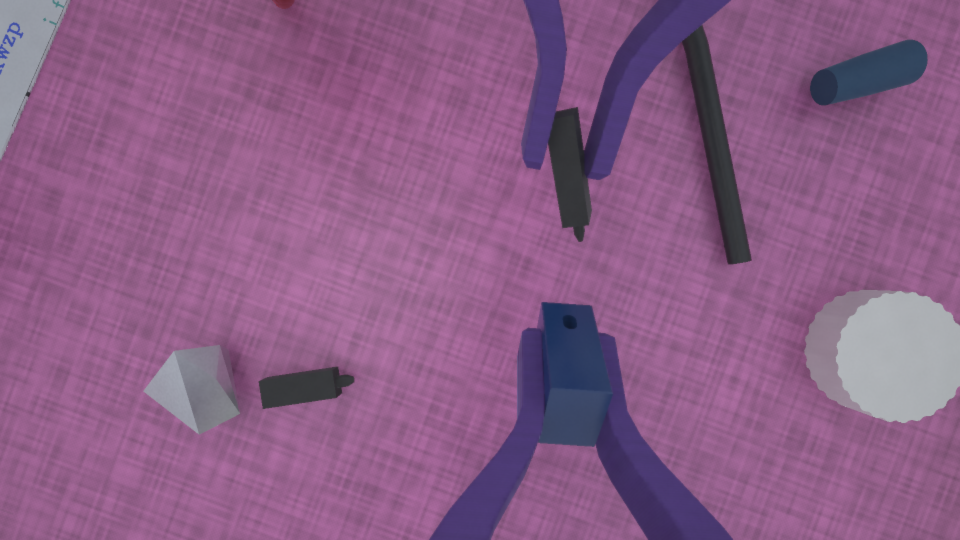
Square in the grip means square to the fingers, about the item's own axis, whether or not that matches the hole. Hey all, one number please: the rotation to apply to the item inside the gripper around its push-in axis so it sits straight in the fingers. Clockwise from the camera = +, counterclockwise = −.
-15°

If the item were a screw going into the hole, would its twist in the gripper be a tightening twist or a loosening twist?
It would be a tightening twist of 15 degrees.

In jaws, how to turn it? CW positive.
-15°

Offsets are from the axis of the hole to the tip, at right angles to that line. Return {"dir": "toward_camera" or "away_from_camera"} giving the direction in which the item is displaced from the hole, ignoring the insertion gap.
{"dir": "away_from_camera"}

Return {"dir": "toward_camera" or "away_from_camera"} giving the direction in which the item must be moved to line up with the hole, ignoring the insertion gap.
{"dir": "toward_camera"}

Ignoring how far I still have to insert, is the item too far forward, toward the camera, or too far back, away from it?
It's too far back.

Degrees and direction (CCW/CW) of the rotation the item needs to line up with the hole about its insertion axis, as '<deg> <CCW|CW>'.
13 CCW

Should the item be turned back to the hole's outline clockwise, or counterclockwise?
counterclockwise

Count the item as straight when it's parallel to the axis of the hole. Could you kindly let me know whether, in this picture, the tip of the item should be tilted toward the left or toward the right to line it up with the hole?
The tip should be tilted toward the left.

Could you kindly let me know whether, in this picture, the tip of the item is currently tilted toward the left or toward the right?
The tip is tilted toward the right.

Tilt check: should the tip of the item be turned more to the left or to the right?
left

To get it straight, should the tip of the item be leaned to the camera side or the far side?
Lean it 5° to the far side.

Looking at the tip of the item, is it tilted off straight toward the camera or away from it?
Toward

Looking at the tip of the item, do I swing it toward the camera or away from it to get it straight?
Away
